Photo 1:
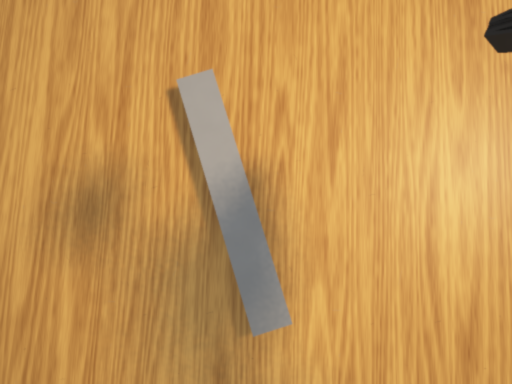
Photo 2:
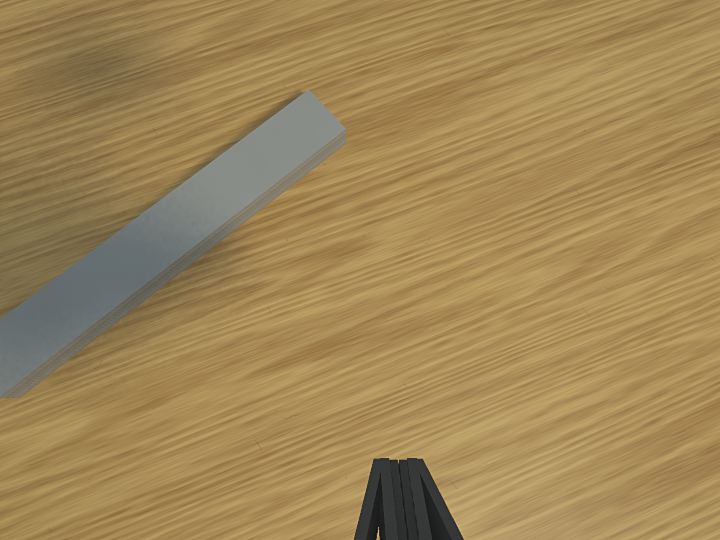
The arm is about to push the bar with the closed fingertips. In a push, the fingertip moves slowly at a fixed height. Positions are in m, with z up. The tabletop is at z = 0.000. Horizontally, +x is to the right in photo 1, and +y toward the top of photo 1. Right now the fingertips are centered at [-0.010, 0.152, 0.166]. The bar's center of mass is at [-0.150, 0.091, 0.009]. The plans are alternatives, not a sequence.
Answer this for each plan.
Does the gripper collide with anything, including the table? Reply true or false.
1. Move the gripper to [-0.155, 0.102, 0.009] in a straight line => true
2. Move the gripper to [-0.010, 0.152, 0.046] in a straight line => false
